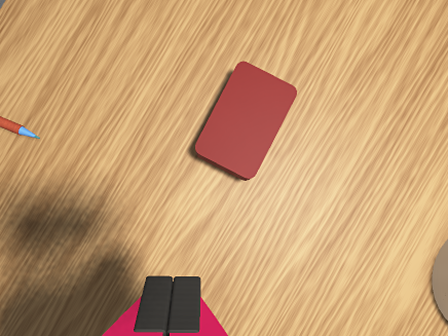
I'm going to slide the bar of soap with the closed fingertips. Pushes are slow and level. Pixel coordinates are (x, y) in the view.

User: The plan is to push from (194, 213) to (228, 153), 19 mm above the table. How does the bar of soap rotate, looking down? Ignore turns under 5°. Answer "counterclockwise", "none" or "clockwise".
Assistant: none
